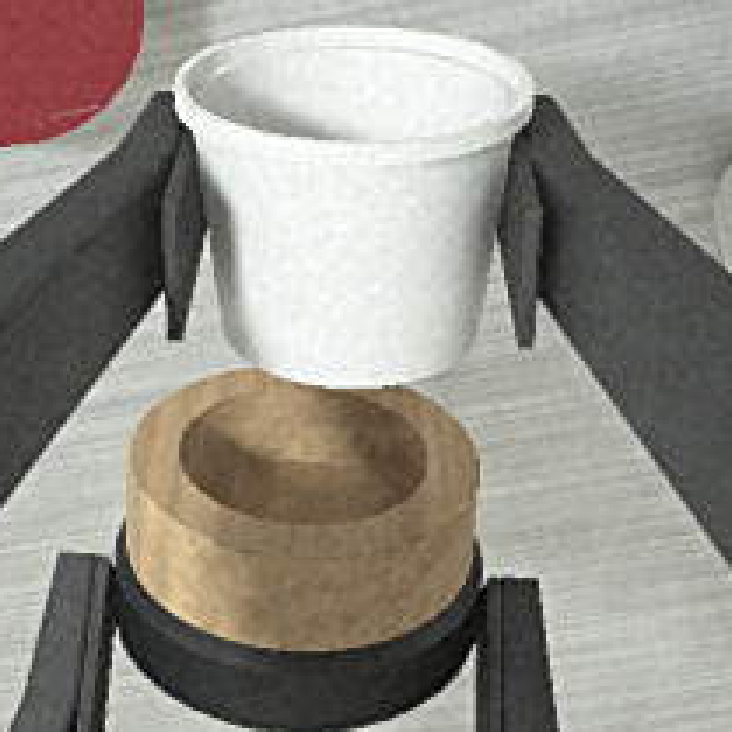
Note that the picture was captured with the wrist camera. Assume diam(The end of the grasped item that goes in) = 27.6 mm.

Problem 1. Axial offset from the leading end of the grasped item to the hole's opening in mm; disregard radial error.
22 mm

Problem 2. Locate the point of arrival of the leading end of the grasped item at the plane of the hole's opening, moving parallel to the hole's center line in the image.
[339, 497]

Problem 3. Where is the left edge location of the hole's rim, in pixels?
[179, 443]

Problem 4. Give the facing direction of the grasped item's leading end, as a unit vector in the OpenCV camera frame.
[0.00, 0.93, 0.37]

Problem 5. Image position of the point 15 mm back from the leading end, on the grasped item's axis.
[352, 193]

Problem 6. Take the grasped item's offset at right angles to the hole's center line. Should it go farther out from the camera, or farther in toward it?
Farther out from the camera, 9 mm.

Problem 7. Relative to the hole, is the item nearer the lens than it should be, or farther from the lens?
Nearer

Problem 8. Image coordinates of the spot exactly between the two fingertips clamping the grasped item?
[352, 153]

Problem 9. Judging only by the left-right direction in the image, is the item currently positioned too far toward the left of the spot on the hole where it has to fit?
No

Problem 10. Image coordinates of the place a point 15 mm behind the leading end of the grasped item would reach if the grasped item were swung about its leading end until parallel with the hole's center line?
[357, 193]

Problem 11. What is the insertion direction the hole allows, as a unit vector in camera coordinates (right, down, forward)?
[-0.04, 0.93, 0.37]

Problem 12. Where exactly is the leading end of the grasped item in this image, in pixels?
[350, 321]

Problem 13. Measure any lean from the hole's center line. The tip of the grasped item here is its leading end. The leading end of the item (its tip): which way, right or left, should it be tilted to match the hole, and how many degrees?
Left, 2°

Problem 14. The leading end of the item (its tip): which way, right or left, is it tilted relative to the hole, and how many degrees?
Right, 2°

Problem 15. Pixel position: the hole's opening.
[304, 450]
